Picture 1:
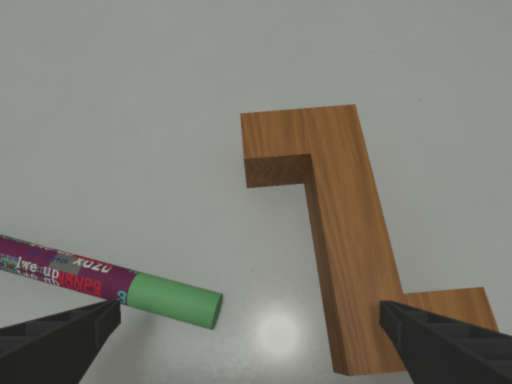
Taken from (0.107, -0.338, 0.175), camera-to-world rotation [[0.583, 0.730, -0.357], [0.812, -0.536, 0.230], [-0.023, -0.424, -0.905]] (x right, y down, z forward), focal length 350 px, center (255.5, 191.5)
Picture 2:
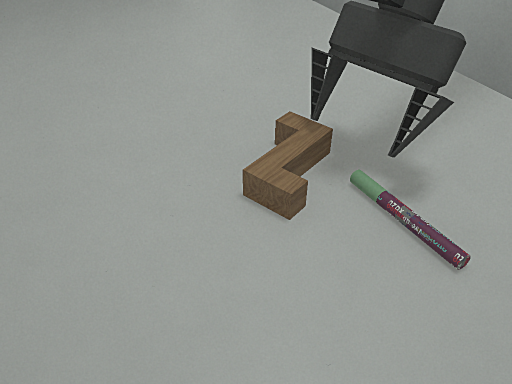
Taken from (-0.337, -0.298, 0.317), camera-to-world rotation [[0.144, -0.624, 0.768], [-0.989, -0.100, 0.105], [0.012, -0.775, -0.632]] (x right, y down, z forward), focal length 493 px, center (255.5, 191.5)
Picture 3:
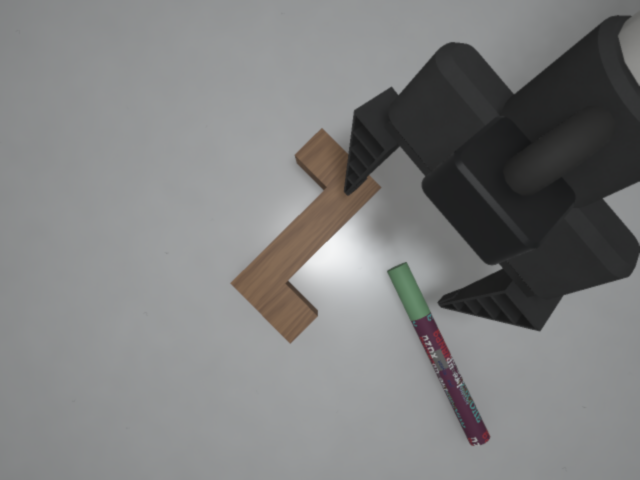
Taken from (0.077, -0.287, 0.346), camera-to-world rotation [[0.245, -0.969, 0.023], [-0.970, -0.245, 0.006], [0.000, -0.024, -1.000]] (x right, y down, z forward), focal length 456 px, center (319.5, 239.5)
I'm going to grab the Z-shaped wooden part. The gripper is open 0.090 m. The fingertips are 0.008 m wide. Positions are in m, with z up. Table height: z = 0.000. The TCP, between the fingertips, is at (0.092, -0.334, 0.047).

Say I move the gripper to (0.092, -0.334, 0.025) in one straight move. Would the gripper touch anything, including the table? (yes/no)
yes

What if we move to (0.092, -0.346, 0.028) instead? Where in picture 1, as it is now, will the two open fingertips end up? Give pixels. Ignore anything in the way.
(112, 334) and (343, 335)

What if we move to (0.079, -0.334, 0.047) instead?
(104, 279) and (351, 279)

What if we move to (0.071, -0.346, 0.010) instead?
(108, 296) and (304, 297)

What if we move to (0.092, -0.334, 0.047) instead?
(121, 310) and (379, 311)
